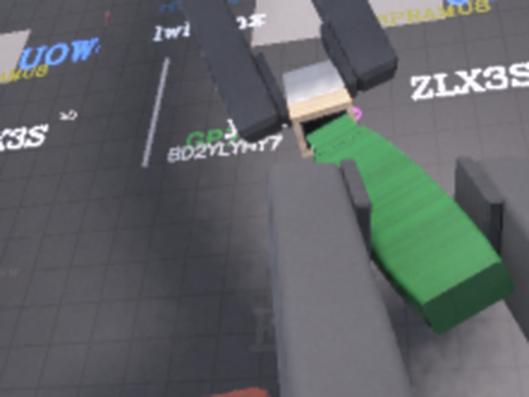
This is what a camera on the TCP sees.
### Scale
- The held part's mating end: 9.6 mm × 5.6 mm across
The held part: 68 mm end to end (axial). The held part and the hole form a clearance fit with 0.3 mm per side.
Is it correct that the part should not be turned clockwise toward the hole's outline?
No
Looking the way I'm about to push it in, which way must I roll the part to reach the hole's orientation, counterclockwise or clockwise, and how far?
Clockwise, 10.7°.
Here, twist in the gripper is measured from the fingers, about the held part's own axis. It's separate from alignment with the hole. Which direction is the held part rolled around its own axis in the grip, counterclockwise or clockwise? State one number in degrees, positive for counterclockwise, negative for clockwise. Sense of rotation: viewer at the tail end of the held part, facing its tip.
26.8
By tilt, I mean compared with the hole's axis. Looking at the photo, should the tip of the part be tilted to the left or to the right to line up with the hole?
To the right.
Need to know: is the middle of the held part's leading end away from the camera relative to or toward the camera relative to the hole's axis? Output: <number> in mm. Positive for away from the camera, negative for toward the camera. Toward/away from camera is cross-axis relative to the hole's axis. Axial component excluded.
-2
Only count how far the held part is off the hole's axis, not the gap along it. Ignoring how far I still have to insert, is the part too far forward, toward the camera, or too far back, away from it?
It's too far forward.
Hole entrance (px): (327, 129)
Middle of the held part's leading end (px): (331, 136)
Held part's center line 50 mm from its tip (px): (417, 237)
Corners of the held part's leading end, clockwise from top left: (306, 136), (345, 114), (356, 136), (318, 157)
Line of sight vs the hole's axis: 20.1 degrees
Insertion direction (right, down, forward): [-0.01, -0.25, 0.97]
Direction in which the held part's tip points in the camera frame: [-0.15, -0.22, 0.96]
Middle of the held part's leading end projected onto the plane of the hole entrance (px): (326, 121)
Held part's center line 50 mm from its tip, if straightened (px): (370, 250)
